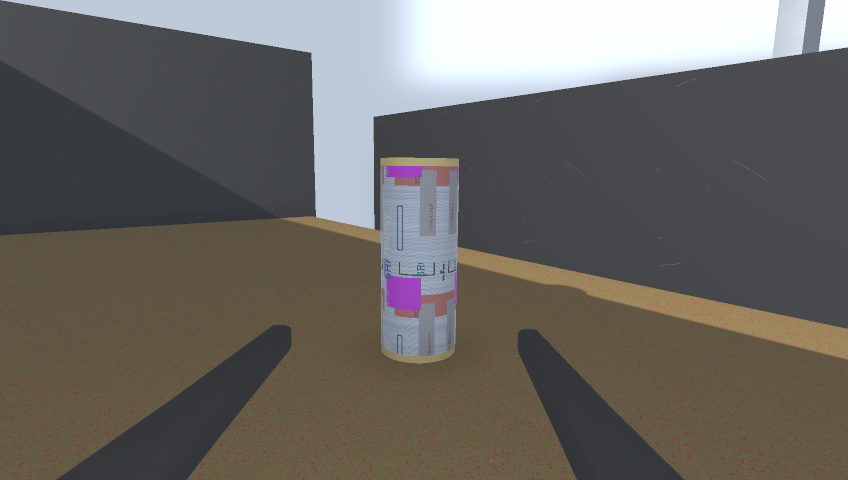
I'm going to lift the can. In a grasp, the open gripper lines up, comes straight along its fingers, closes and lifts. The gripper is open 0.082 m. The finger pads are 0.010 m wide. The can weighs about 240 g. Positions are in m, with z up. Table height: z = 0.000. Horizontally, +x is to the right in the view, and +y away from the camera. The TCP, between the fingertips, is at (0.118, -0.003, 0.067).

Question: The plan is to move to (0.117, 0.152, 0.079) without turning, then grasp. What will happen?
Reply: It's held firmly, and lifts cleanly.
